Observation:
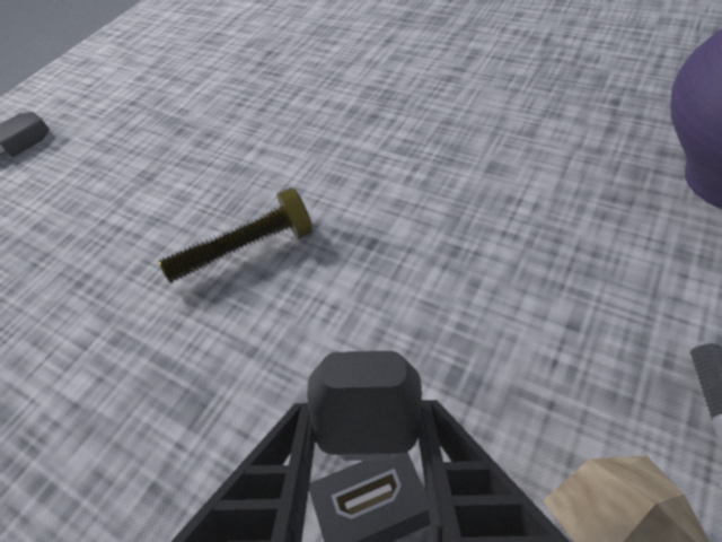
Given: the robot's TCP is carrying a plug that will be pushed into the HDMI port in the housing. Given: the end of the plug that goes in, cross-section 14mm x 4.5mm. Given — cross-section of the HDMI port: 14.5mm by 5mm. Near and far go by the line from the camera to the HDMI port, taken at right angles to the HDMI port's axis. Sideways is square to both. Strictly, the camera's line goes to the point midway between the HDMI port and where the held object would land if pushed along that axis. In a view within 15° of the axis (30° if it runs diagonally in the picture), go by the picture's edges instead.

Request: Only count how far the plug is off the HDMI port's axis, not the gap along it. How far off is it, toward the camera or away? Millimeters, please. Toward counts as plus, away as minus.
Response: -4.1 mm

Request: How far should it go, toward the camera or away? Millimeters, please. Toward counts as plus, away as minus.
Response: +4.1 mm

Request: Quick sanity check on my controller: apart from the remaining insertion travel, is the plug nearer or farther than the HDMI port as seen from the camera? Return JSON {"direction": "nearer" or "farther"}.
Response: {"direction": "farther"}

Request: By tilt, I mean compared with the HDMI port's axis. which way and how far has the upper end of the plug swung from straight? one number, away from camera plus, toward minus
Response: +4°

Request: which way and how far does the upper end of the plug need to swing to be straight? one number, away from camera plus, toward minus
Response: -4°

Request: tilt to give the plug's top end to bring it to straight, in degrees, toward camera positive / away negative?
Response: +4°

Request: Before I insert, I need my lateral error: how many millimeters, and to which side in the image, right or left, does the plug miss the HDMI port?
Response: 3.6 mm, right

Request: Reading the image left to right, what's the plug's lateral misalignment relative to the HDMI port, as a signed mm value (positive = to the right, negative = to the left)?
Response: +3.6 mm

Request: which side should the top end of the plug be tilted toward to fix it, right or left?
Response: left

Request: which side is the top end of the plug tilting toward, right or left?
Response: right

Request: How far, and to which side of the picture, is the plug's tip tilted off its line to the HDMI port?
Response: 7° to the left

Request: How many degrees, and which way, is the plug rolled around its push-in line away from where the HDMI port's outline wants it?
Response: 19° clockwise.
